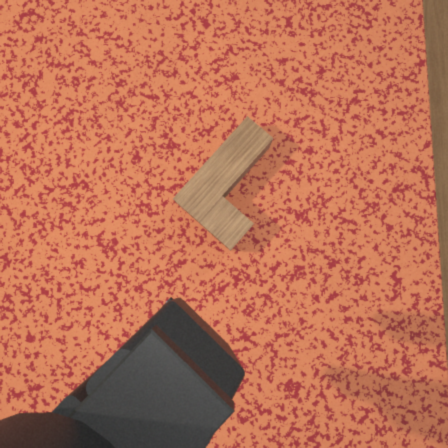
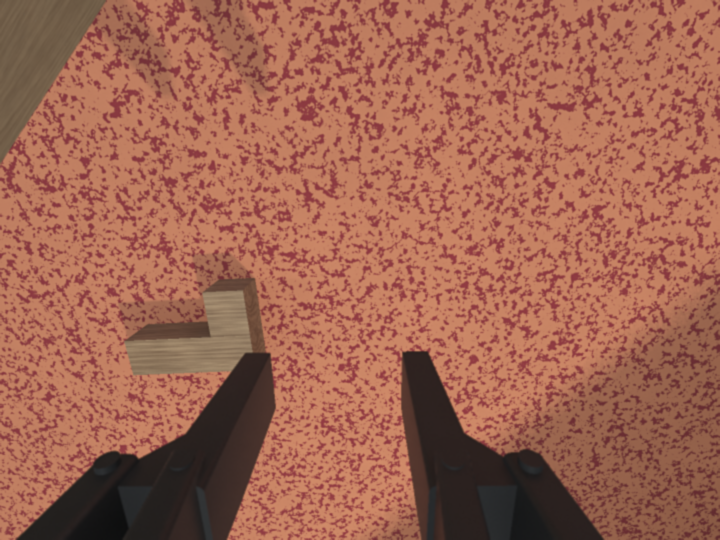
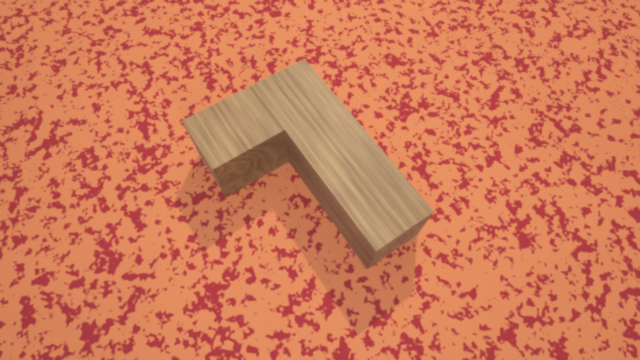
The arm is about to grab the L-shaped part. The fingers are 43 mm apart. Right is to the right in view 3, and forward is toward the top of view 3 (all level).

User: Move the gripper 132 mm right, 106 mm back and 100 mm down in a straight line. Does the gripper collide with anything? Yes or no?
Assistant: No
